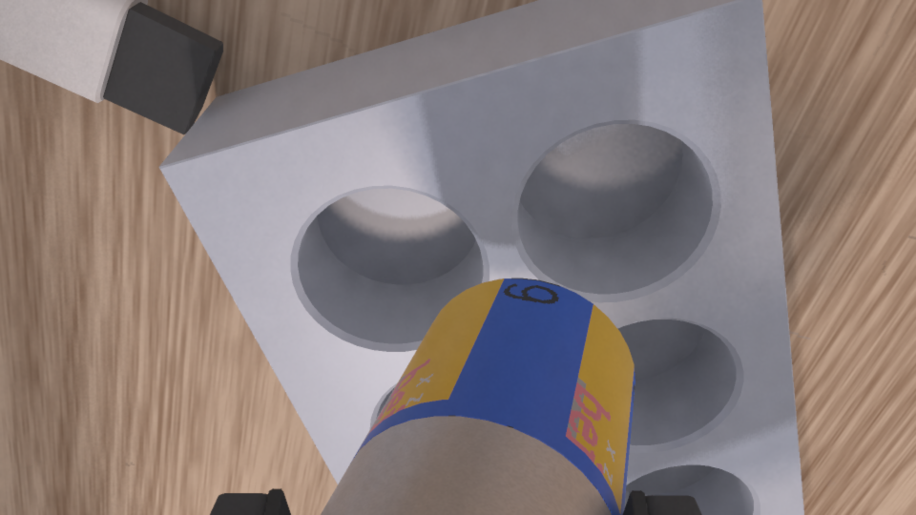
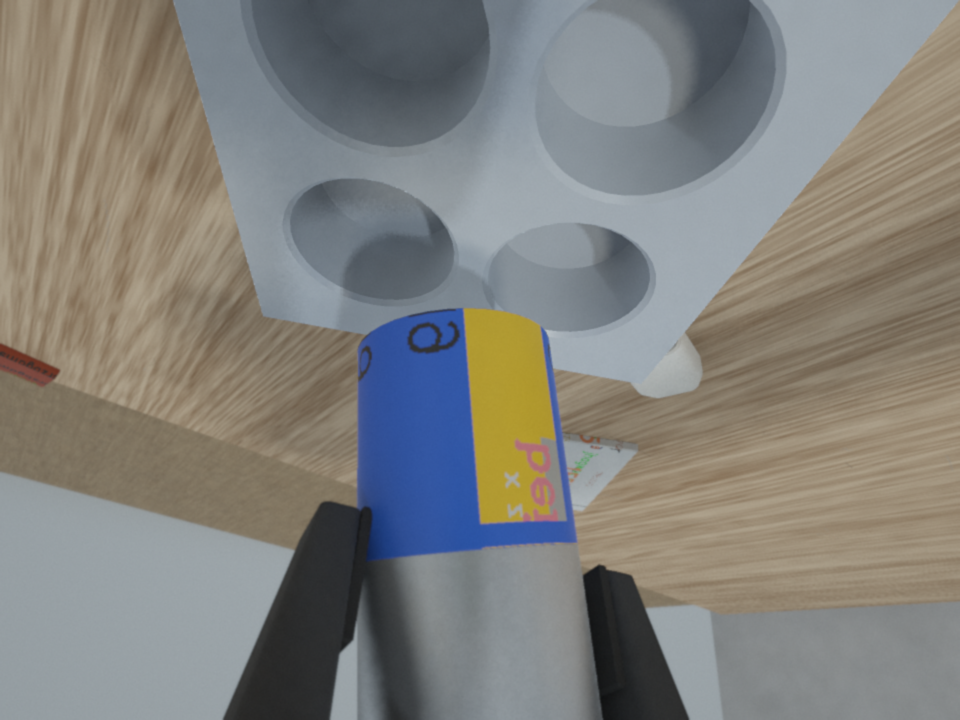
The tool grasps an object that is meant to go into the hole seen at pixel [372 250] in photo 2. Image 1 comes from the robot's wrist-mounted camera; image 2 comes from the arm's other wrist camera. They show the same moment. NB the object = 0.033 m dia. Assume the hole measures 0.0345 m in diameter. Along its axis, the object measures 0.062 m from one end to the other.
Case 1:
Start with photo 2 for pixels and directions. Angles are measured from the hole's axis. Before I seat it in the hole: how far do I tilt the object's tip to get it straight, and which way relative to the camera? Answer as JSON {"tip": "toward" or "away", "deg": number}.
{"tip": "away", "deg": 9}

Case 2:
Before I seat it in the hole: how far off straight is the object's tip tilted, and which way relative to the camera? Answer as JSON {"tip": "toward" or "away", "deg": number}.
{"tip": "toward", "deg": 9}

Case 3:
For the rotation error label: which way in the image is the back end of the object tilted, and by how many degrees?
Right, 13°

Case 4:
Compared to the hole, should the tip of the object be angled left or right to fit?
Right.

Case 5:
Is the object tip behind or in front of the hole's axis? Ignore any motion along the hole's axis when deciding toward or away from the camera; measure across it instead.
In front

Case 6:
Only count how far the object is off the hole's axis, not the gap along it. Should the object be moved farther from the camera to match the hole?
Yes
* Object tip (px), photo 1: (526, 371)
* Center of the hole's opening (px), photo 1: (615, 217)
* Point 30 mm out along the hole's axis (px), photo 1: (653, 320)
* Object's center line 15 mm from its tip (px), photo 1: (507, 432)
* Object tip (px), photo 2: (454, 349)
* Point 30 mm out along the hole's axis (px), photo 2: (336, 370)
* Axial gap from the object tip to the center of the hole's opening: 0.0261 m
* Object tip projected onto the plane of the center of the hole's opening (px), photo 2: (471, 243)
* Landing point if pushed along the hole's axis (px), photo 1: (516, 278)
